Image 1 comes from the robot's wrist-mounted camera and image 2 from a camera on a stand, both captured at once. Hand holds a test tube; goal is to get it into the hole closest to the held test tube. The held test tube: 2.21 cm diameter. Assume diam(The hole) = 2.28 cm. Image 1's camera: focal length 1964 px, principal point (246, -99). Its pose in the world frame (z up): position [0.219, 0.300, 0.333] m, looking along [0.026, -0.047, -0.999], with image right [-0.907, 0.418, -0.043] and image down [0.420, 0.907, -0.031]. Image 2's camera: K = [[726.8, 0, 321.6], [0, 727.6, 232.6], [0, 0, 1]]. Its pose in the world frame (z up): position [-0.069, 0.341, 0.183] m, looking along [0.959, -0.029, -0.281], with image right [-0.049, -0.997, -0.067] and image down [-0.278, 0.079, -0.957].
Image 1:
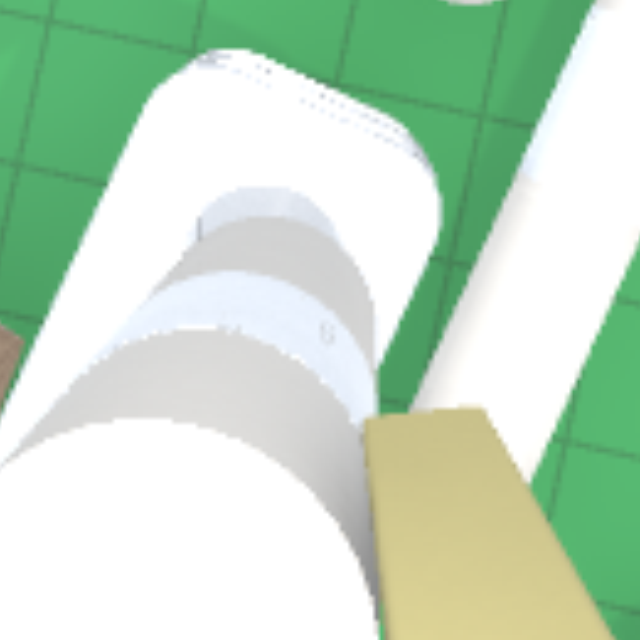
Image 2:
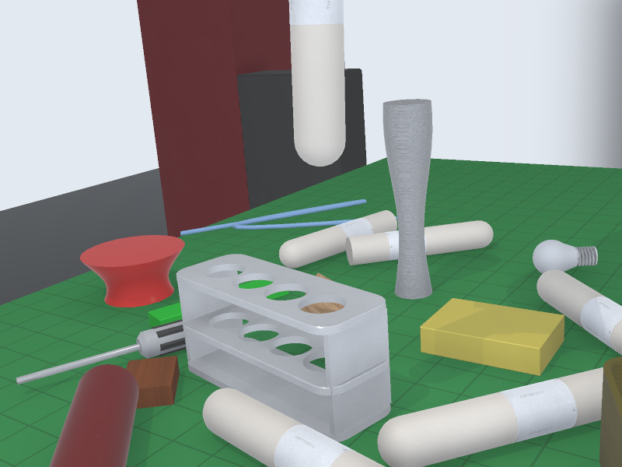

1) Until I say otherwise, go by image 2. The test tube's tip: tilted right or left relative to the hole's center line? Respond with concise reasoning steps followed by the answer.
Tip at (320, 165)
50 mm back along its center line: (317, 46)
If it were straight, that would be at (312, 46)
The difference has a component of 5.1 px right
At about 2.42 px/mm, that's 5.1 / 2.42 = 2.1 mm
Its back end leans asin(2.1 / 50) = 2° that way, so its tip points left
=> Left
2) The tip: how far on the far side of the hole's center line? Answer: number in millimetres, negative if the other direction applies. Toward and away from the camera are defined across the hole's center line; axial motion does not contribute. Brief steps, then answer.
Tip at (320, 165), hole at (322, 303)
Gap along the axis ≈ 66.0 mm
Pushed straight in, it lands at (330, 307)
Its miss has a component of 4.1 px to the near side
Scale that way ≈ 0.82 px/mm
Offset = 4.1 / 0.82 = 5.0 mm
=> -5.0
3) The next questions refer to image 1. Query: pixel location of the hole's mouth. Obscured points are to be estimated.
(263, 264)
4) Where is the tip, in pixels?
(272, 311)
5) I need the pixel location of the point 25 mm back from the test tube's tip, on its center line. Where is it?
(258, 348)
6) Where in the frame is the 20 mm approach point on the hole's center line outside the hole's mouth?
(258, 288)
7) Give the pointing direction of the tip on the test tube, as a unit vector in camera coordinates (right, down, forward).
[0.06, 0.07, 1.00]
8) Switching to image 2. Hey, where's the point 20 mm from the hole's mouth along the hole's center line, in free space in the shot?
(319, 263)
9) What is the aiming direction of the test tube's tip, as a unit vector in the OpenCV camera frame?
[0.03, 0.96, 0.28]
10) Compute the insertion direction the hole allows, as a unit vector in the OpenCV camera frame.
[0.07, 0.96, 0.28]
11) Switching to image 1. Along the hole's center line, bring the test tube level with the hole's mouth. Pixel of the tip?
(286, 227)
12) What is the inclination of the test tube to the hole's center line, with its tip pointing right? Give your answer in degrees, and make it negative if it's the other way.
1
